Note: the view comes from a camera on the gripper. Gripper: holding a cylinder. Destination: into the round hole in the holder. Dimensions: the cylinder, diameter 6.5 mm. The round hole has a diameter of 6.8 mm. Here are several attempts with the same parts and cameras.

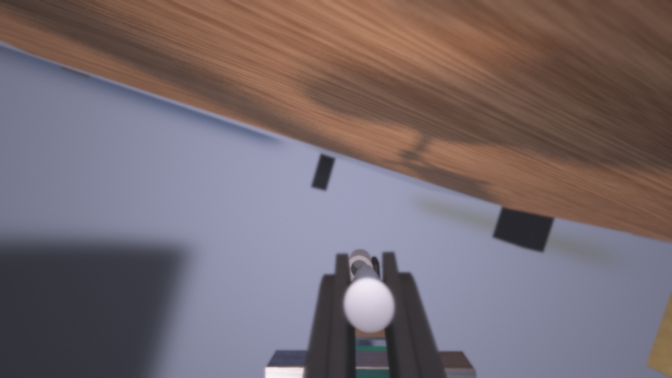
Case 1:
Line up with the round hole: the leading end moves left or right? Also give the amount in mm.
Left, 2.3 mm
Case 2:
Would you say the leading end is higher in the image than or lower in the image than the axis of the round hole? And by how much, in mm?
Lower, 0.5 mm
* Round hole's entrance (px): (359, 268)
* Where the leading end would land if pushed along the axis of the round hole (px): (365, 270)
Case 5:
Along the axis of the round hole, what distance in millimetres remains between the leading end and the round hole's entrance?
Hard to tell from nearly end-on: probably 0 to 8 mm. A look from the side would help.

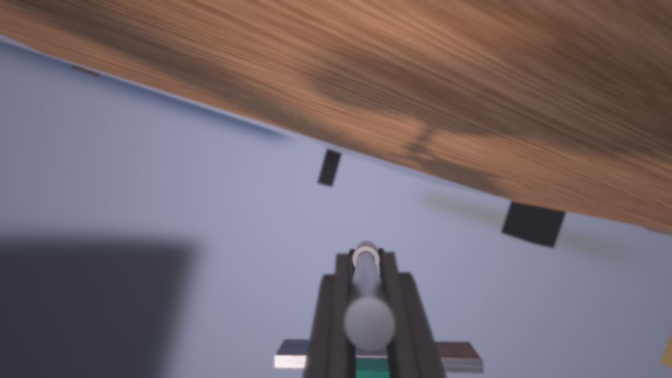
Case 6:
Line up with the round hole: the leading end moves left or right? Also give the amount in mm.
Right, 0.1 mm
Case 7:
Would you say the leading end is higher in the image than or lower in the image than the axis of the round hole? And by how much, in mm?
Higher, 0.1 mm
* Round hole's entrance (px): (366, 259)
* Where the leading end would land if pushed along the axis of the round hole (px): (365, 259)
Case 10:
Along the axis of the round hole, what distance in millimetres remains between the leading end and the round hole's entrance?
Hard to tell from nearly end-on: probably 0 to 9 mm. A look from the side would help.
